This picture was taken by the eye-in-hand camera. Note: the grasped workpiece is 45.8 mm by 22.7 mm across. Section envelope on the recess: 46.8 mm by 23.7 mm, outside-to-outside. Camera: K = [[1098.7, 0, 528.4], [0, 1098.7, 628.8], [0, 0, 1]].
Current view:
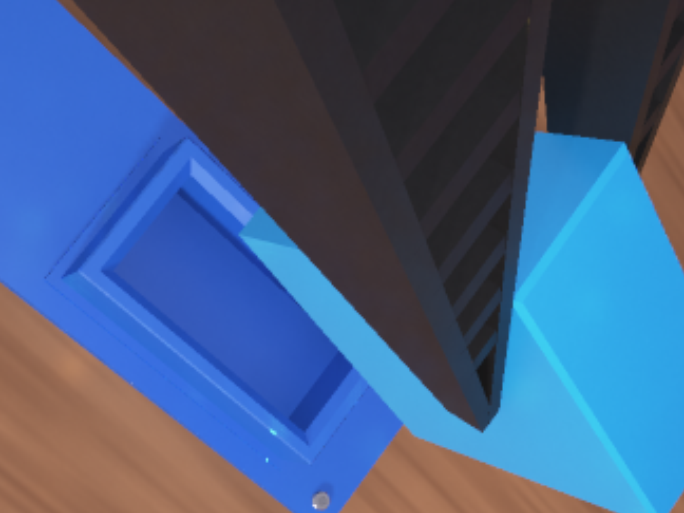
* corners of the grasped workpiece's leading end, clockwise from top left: x=333, y=116, x=482, y=329, x=411, y=428, x=242, y=233
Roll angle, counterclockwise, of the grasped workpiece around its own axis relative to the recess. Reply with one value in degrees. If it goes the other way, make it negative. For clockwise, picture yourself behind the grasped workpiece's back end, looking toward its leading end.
0.0
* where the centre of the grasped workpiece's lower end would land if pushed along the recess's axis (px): x=254, y=307
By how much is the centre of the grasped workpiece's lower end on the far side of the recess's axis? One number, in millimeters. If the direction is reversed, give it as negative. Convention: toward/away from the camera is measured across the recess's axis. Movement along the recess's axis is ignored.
0
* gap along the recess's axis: 59 mm
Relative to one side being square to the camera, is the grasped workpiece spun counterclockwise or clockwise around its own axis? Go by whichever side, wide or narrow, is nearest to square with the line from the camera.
clockwise
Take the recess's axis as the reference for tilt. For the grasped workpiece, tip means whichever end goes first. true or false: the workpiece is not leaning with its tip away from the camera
true
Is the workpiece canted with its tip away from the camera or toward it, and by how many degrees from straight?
Tip toward the camera, 13.4°
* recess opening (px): x=253, y=309
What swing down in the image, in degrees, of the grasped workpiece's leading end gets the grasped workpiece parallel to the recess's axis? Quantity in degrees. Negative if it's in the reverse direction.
14.8
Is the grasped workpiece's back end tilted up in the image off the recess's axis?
no
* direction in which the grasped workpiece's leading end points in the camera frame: [-0.72, -0.35, 0.60]
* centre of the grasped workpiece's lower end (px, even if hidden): x=375, y=287
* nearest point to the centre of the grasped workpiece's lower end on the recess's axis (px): x=375, y=289
